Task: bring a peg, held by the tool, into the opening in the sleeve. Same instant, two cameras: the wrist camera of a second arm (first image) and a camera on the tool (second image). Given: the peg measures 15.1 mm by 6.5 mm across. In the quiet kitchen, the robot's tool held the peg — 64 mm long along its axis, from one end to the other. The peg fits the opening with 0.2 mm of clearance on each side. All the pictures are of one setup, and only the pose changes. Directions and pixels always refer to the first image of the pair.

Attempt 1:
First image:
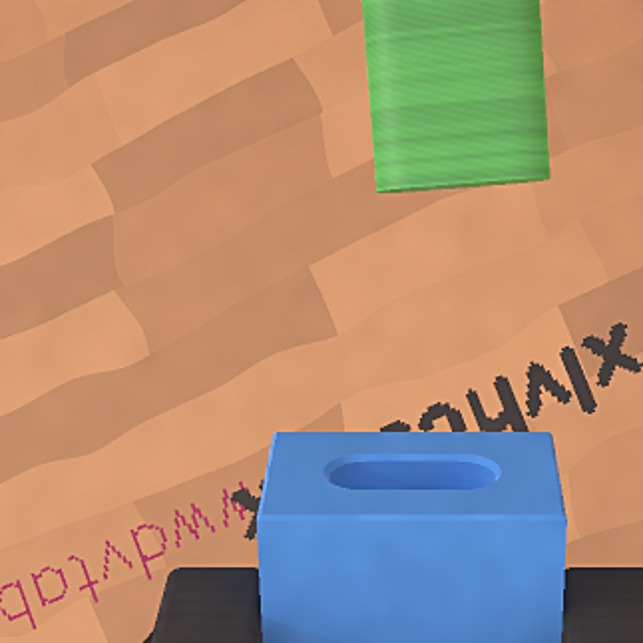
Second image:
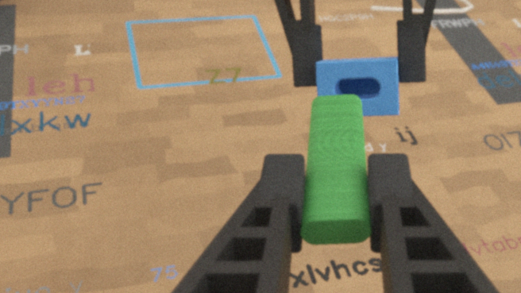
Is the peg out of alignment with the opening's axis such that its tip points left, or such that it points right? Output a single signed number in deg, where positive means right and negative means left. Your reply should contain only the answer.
4
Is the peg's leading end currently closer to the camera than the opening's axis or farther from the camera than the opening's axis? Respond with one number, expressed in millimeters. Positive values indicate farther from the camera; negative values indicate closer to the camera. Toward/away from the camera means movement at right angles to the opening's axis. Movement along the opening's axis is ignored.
2.3
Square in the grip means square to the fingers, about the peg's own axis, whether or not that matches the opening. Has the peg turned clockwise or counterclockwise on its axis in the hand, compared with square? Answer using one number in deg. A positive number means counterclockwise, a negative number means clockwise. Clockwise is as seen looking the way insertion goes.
3
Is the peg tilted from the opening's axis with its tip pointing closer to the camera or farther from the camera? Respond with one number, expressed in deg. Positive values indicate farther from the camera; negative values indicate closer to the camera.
-19

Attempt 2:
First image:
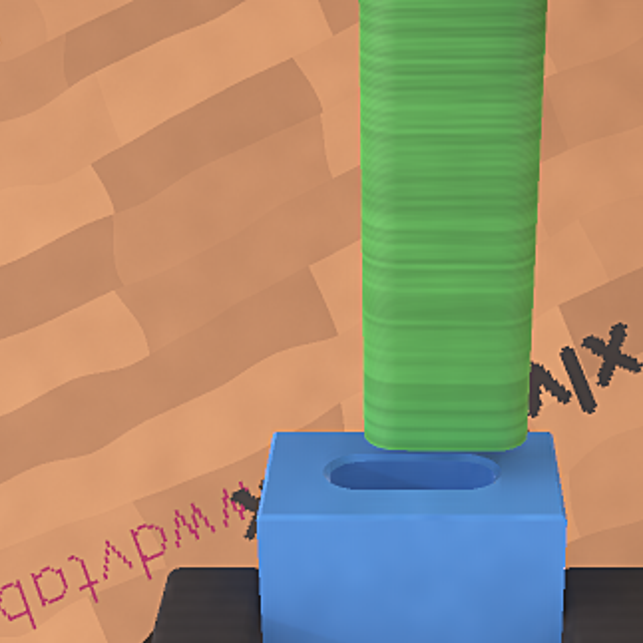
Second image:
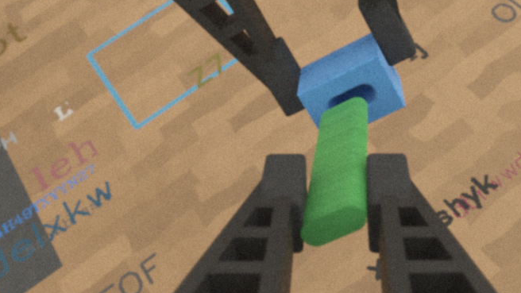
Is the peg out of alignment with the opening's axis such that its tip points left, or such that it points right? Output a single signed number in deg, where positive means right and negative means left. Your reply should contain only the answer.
0
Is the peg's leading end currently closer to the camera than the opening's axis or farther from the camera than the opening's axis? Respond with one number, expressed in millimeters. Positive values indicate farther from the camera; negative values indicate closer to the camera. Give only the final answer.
1.1
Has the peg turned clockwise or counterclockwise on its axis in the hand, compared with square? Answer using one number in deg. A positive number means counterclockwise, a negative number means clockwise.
27
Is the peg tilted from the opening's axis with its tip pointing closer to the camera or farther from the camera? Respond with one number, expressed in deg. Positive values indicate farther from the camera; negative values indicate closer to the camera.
4

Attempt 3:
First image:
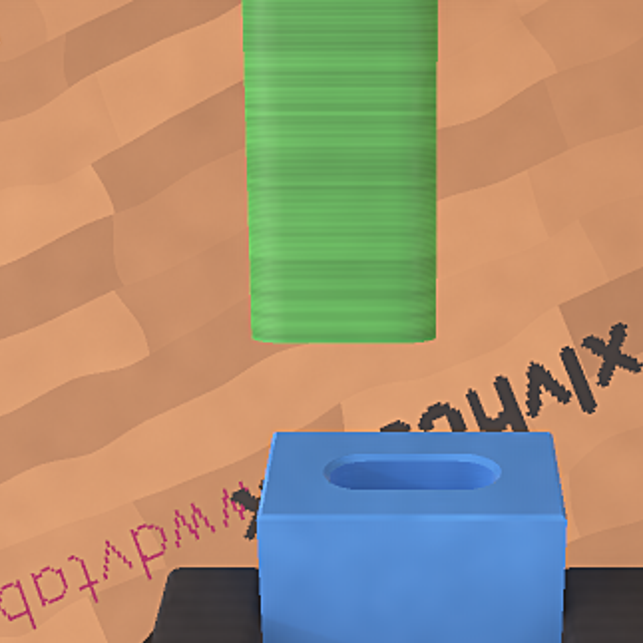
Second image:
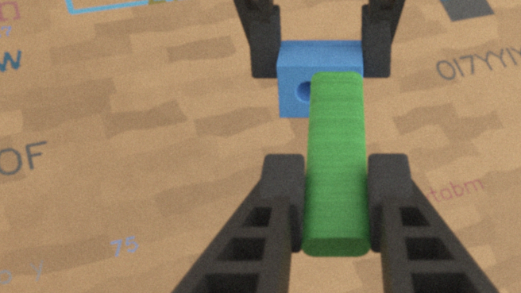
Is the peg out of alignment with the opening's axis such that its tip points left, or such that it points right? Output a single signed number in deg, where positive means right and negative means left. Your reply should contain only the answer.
0
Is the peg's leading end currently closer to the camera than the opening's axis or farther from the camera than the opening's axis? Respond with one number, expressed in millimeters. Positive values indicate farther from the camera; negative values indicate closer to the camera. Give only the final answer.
-11.4
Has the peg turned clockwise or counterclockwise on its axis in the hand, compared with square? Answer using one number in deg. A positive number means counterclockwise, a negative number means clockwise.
0
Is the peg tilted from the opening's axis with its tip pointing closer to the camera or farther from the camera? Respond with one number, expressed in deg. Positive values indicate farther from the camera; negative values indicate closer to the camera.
-11

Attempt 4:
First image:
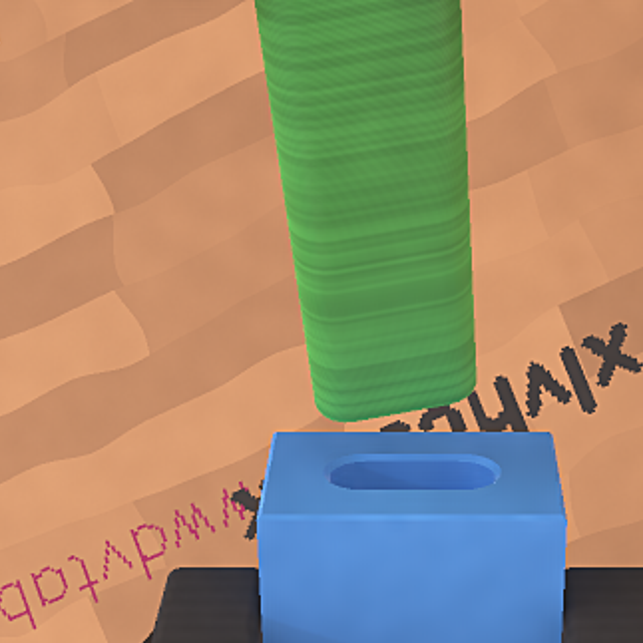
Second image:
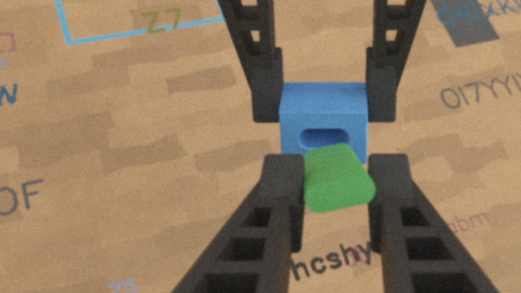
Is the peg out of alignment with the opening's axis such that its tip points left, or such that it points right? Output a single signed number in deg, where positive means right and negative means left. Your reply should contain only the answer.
3
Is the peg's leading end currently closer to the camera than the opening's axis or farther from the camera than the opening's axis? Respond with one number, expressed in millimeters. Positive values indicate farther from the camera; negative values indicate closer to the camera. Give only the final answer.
2.0
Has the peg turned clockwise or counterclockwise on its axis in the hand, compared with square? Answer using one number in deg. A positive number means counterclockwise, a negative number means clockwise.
11
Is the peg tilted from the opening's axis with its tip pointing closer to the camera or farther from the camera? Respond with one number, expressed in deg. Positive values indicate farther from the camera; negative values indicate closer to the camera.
23

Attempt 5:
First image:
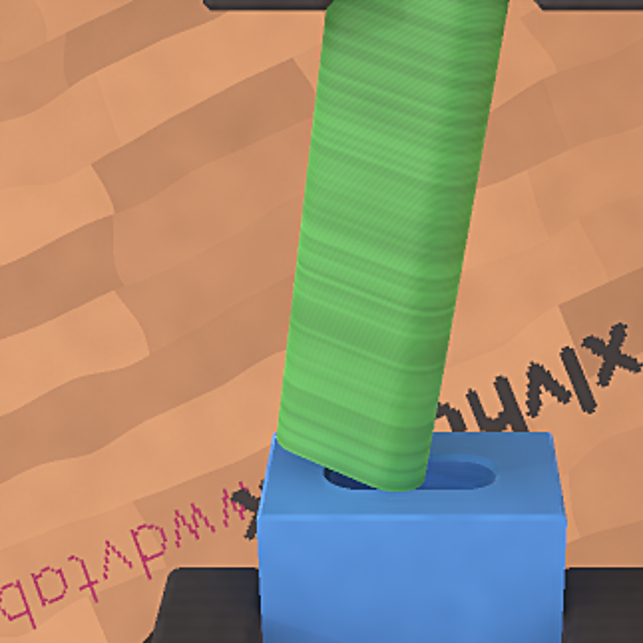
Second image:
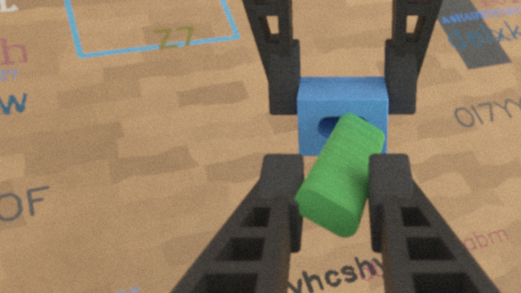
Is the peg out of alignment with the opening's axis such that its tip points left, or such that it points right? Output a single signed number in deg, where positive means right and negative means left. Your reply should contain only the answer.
-8
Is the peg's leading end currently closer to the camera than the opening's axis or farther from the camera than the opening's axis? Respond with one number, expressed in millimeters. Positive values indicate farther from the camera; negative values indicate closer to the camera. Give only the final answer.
0.3
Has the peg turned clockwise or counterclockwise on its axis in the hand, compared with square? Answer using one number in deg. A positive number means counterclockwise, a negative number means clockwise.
-29
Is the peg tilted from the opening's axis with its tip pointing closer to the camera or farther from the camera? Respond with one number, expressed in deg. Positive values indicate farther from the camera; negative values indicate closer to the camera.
6

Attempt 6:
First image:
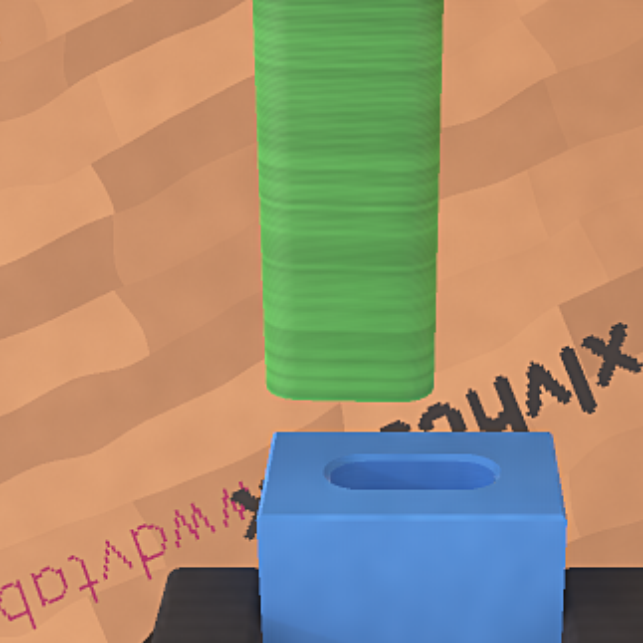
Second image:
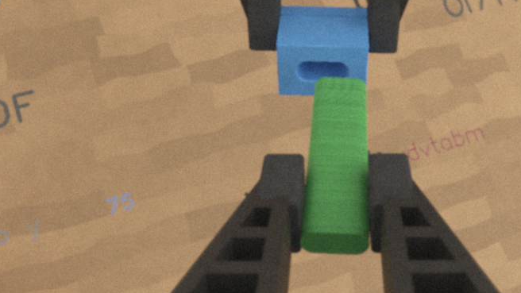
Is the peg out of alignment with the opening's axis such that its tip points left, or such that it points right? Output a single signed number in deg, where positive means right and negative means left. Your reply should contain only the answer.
-1
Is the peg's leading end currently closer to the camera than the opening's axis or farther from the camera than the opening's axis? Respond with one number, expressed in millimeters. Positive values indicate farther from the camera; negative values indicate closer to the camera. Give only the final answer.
-0.9
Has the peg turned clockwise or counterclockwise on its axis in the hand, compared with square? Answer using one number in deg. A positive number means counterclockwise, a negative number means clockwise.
-2
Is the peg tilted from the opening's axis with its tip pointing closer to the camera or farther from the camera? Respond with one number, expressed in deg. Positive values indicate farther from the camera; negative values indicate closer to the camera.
4
